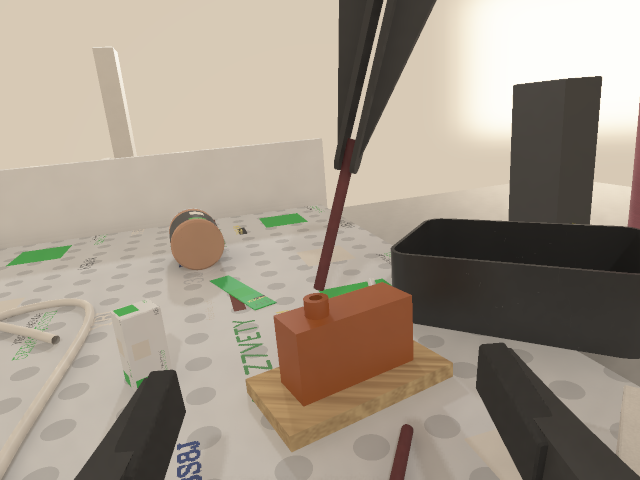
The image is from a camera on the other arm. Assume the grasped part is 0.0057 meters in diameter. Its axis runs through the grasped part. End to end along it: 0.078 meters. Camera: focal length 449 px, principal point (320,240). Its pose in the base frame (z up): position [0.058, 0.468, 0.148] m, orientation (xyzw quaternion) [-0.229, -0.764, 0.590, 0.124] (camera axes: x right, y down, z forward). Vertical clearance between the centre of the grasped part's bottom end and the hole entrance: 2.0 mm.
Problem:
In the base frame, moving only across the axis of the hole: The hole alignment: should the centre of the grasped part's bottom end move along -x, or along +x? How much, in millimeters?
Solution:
5.0 mm +x
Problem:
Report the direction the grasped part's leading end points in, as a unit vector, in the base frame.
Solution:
[0.27, -0.11, -0.96]
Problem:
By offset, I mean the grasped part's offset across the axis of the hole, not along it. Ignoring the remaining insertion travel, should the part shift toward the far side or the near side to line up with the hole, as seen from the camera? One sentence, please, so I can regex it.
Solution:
It should shift toward the near side.
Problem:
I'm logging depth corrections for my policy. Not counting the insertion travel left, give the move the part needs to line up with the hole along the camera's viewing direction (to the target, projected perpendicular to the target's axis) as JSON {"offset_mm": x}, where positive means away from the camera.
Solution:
{"offset_mm": -6.8}
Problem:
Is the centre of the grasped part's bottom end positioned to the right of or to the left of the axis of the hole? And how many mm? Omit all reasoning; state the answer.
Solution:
2.0 mm right
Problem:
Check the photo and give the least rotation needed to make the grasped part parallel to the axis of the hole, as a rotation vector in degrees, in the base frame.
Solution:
[7, 16, 0]
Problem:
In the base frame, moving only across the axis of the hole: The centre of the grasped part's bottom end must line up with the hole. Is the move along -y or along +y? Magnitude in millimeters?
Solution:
5.1 mm +y
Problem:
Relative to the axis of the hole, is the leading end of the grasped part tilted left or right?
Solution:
left
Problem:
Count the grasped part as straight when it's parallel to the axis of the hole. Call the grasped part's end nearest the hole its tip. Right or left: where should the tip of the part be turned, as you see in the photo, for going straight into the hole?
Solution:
right
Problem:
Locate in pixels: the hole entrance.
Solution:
(315,297)
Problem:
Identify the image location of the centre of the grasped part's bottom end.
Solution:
(318,288)
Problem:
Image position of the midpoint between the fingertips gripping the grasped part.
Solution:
(345,171)
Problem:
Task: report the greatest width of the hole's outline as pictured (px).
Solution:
13
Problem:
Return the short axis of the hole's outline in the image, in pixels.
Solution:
5
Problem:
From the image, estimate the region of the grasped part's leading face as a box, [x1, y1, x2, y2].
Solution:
[313, 286, 324, 290]
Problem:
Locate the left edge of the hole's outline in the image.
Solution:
(308,298)
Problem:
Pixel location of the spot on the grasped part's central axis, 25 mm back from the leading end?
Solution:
(329,243)
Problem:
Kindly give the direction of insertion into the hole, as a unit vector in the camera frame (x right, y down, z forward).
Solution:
[0.08, 0.96, 0.27]
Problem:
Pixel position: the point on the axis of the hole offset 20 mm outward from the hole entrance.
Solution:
(312,260)
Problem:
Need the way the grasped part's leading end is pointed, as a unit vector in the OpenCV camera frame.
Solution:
[-0.22, 0.95, 0.23]
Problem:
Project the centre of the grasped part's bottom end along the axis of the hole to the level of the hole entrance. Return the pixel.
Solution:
(319,292)
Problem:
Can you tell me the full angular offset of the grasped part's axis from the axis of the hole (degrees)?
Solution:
17.2
